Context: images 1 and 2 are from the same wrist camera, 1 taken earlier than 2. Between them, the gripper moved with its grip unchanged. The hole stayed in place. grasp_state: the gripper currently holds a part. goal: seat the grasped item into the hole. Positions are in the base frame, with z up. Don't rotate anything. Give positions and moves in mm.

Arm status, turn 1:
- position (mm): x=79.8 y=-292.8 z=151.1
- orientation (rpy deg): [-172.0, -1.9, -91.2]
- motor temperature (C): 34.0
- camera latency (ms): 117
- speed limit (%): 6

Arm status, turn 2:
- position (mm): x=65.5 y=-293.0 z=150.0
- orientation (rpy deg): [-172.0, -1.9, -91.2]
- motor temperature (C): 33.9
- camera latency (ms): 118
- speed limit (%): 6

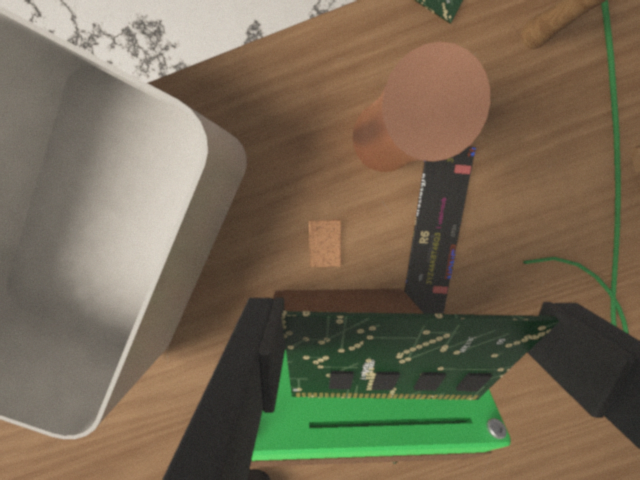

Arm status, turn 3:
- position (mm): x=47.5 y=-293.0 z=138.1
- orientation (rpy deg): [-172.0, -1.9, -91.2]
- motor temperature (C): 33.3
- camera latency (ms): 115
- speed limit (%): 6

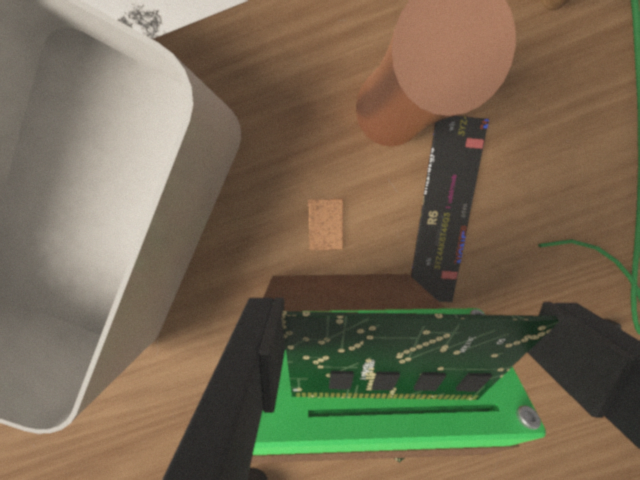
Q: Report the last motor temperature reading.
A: 33.3 C
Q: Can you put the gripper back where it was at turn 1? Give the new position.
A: x=79.8 y=-292.8 z=151.1
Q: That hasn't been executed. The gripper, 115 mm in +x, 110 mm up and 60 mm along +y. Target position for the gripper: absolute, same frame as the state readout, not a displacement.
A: x=162.5 y=-233.0 z=248.1
